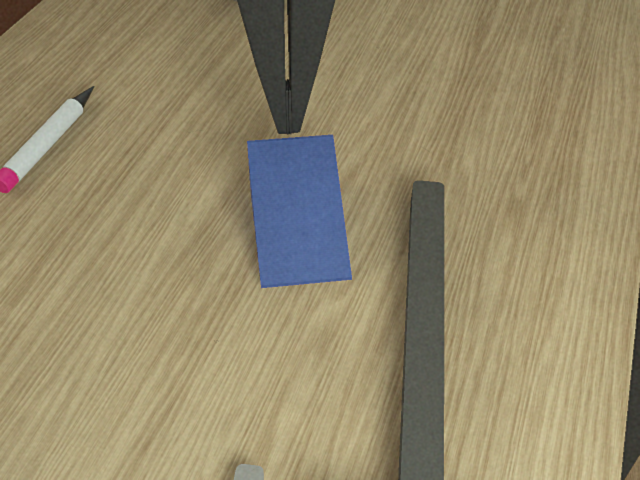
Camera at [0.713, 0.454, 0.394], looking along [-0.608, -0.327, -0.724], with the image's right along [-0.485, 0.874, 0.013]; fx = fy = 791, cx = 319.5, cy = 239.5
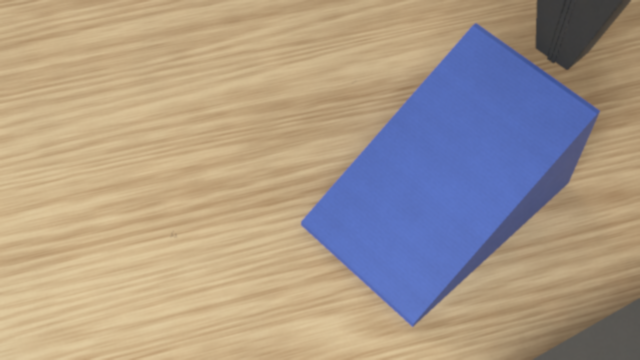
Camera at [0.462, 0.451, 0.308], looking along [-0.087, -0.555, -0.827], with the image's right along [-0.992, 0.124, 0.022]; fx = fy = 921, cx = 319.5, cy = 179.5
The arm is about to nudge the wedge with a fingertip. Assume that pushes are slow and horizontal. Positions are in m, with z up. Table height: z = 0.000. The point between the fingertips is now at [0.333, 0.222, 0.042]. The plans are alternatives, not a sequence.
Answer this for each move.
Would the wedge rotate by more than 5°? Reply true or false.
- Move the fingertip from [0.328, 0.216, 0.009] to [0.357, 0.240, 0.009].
false
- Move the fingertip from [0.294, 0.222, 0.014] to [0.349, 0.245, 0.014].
false
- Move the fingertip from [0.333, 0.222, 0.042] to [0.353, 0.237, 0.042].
false
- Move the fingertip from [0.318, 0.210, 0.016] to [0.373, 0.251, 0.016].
false
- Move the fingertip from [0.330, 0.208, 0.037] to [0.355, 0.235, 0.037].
false
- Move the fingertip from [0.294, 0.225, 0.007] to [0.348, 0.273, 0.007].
true
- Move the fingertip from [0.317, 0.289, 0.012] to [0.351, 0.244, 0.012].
true
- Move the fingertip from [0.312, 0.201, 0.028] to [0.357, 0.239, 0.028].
false
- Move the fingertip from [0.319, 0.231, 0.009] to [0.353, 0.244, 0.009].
false
